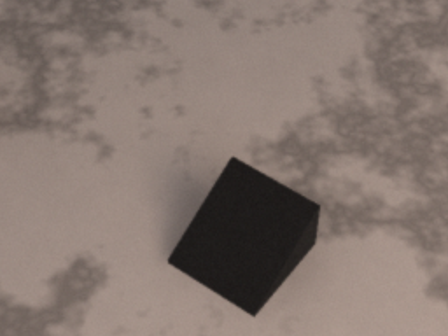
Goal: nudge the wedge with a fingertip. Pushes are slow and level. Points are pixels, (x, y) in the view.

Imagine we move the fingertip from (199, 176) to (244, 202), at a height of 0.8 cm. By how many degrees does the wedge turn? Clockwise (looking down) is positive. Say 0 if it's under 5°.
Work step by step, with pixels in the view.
In the view, it goes mostly right.
The center of mass is at (251, 230). Projected to the push's height, it's at (251, 235).
The push's line passes above the center of mass.
Pushing right, above the center of mass, turns it clockwise.
Answer: 9
